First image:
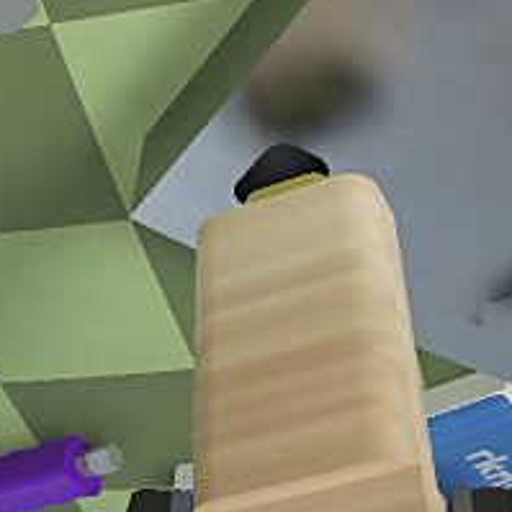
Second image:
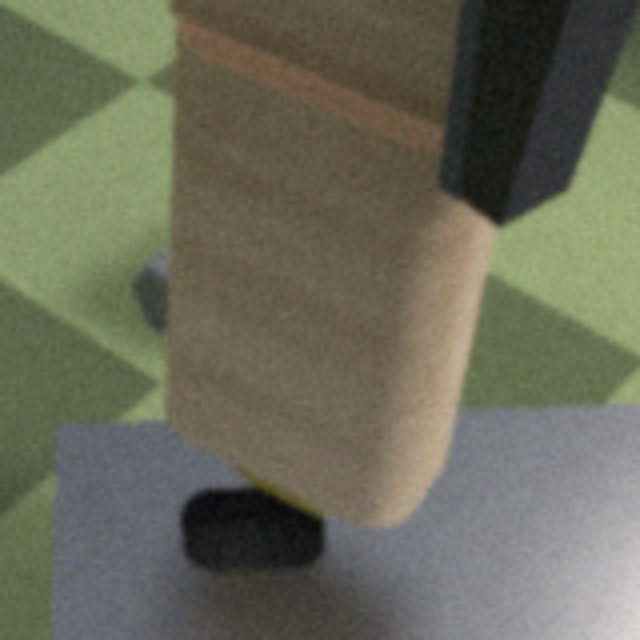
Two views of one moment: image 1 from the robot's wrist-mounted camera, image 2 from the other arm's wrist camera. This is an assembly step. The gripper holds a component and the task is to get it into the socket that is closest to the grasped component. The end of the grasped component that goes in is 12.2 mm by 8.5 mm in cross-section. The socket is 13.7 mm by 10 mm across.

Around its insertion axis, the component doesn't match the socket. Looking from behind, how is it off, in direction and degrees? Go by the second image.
Clockwise by 34°
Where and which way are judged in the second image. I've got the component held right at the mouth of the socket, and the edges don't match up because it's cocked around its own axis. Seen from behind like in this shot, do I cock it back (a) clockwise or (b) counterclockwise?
b
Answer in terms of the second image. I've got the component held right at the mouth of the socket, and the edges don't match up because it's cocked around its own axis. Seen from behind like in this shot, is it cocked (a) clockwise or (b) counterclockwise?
a
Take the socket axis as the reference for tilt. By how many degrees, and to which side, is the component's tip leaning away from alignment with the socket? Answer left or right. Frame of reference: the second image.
2 degrees, left
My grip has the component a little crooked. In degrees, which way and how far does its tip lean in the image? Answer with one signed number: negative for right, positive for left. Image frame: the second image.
2°
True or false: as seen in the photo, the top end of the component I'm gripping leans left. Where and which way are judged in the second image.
False
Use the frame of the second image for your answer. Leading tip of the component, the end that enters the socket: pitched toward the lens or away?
Away
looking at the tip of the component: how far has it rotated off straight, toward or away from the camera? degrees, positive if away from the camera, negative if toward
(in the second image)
+3°
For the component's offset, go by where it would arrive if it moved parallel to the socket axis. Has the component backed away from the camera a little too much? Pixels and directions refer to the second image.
Yes
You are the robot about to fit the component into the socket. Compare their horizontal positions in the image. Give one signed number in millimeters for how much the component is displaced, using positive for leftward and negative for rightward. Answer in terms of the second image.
-4.1 mm
